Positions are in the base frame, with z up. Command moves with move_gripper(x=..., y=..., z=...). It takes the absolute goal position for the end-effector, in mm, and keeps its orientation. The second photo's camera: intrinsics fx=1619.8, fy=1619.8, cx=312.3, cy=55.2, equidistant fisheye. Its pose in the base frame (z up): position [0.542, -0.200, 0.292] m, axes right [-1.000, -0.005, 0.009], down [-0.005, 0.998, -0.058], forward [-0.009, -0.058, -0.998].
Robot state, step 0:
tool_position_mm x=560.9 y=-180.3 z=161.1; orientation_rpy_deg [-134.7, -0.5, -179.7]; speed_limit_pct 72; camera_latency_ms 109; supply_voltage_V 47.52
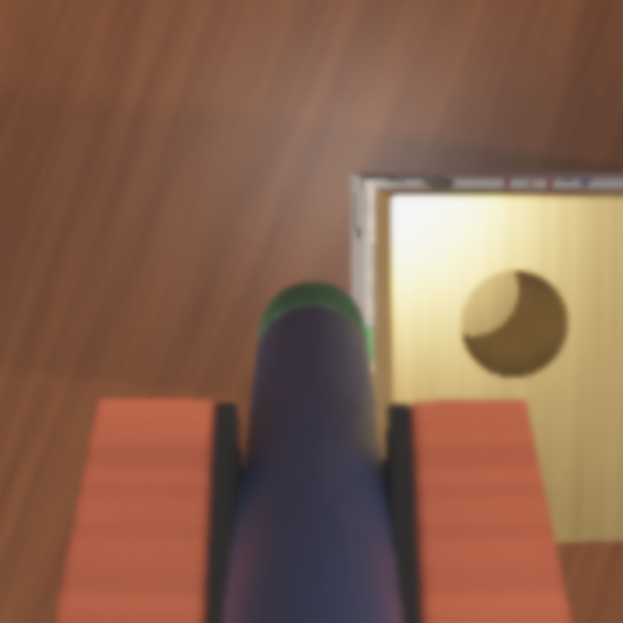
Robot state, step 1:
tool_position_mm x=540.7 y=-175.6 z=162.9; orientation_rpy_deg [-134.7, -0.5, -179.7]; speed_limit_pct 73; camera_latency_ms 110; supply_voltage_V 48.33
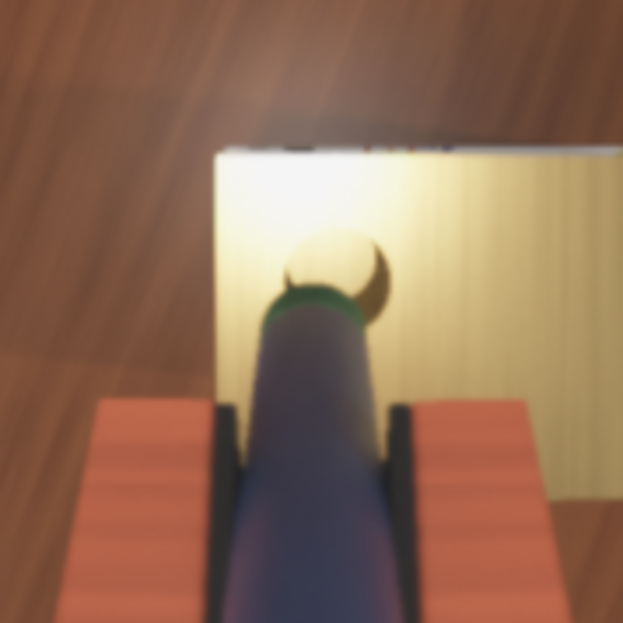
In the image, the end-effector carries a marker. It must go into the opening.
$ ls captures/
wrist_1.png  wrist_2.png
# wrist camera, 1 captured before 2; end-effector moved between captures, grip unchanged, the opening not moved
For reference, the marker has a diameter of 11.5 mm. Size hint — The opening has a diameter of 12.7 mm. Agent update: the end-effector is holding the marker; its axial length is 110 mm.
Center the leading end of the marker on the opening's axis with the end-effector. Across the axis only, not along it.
move_gripper(x=537.8, y=-179.9, z=162.9)
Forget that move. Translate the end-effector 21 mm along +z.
move_gripper(x=540.7, y=-175.6, z=183.9)
